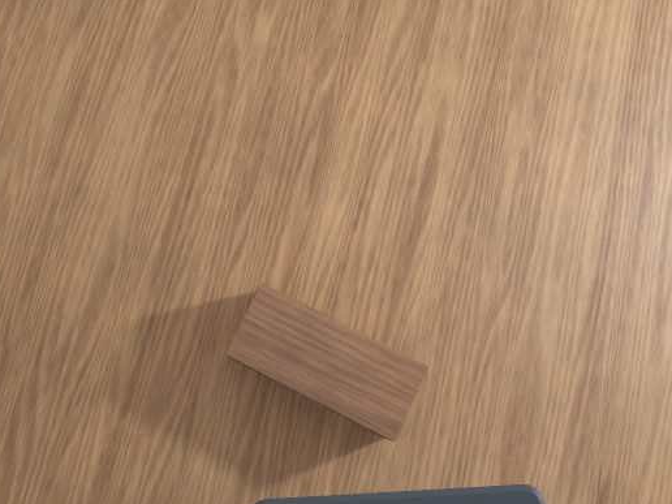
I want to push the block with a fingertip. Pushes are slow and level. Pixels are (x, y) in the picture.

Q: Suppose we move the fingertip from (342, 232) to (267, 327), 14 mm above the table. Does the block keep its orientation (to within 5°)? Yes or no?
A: No

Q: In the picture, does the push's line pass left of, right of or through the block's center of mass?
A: Left of it

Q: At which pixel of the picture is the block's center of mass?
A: (324, 361)

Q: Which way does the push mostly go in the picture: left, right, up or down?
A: down
